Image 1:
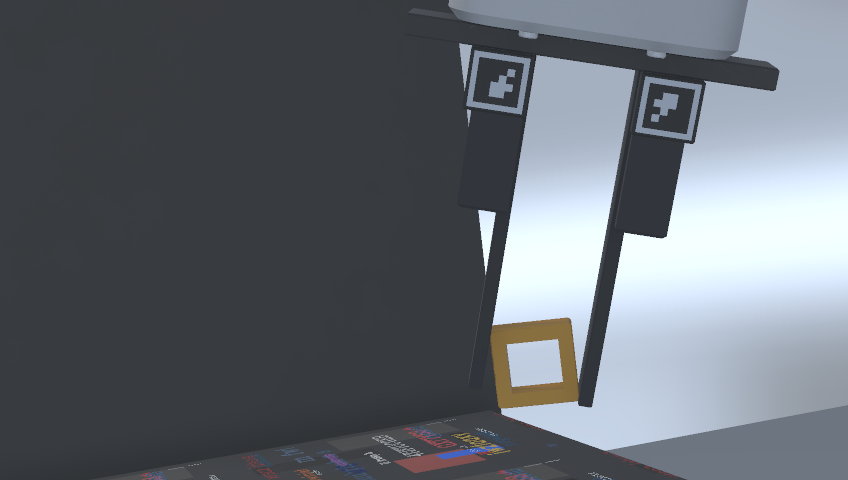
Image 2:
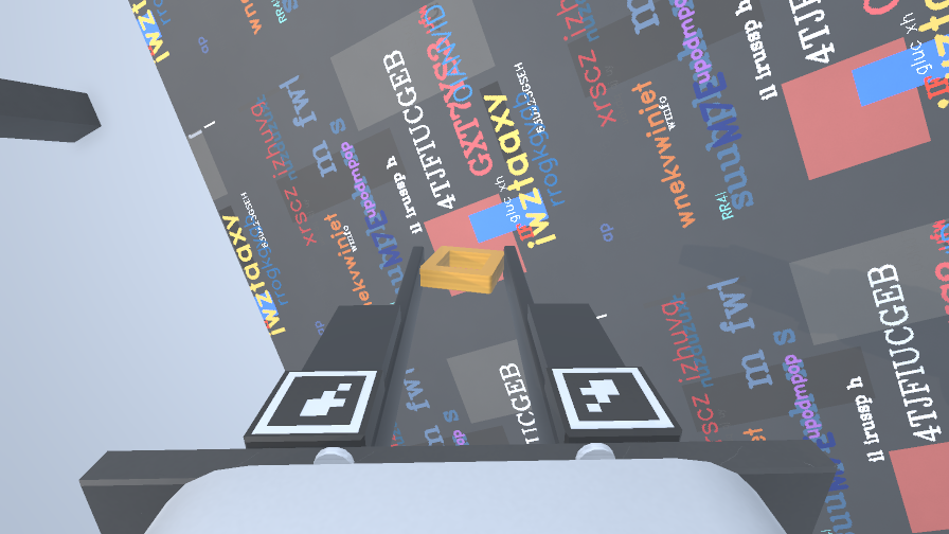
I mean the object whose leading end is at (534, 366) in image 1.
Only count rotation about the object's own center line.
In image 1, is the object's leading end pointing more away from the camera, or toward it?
toward
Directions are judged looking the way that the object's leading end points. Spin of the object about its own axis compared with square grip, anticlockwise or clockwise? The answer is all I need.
clockwise
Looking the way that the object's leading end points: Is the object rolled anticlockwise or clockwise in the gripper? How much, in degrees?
15.8° clockwise
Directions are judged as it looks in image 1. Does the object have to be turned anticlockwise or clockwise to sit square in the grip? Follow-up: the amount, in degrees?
15.8° clockwise
